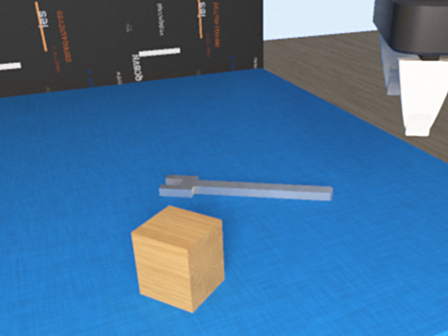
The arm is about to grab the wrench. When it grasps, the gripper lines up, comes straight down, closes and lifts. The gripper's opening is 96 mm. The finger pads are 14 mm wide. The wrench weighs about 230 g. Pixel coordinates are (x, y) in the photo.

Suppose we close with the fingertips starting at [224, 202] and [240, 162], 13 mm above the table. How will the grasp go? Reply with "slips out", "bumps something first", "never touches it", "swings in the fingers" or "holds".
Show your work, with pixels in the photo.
Way in: clear.
Between the pads: nothing. They close 4 mm short of it.
Answer: never touches it
